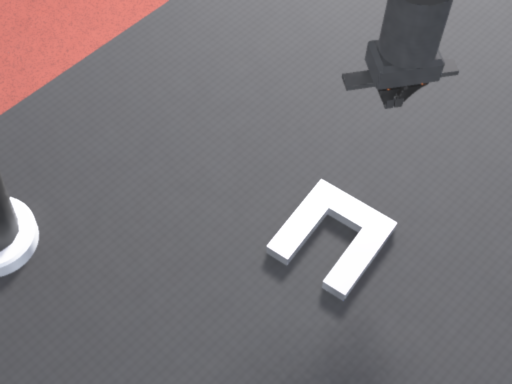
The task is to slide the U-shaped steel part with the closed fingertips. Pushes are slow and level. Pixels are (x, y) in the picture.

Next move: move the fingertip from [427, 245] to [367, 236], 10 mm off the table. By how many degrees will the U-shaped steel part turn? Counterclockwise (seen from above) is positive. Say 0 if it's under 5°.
0
